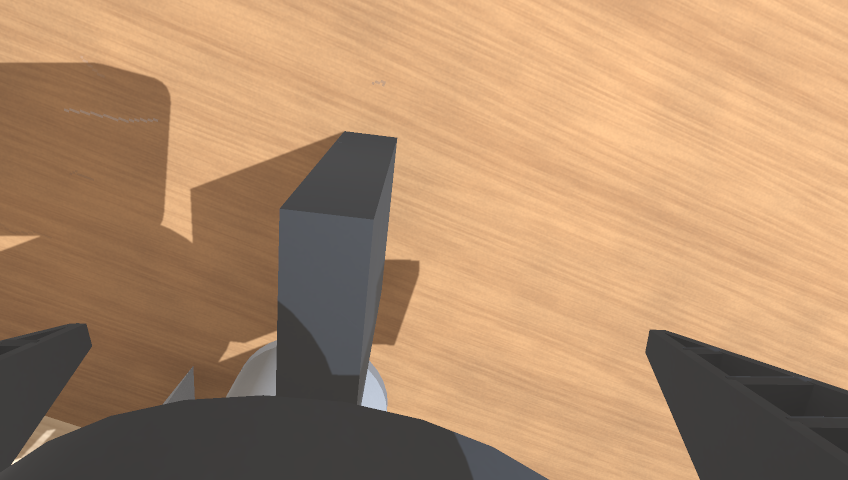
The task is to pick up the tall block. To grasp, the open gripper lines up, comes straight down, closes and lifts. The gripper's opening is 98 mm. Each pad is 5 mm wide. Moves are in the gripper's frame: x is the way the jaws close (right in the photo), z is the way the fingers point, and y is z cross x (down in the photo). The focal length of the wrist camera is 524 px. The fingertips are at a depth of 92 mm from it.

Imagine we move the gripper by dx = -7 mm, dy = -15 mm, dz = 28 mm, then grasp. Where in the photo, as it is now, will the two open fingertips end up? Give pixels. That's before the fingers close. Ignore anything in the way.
(120, 204) and (575, 209)

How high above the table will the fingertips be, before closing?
43 mm

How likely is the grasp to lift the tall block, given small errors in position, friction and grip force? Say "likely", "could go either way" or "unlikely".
likely

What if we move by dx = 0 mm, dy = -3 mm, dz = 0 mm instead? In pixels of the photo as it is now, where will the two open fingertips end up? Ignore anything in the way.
(85, 319) and (650, 325)

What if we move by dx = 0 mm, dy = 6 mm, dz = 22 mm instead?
(156, 305) and (603, 310)

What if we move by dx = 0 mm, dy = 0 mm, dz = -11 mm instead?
(48, 371) and (673, 378)

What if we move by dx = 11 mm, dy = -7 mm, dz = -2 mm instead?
(136, 306) and (723, 313)

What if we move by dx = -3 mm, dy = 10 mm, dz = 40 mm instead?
(183, 284) and (568, 288)

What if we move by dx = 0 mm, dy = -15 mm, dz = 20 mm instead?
(132, 215) and (620, 220)

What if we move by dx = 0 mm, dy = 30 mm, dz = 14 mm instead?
(158, 416) and (599, 421)
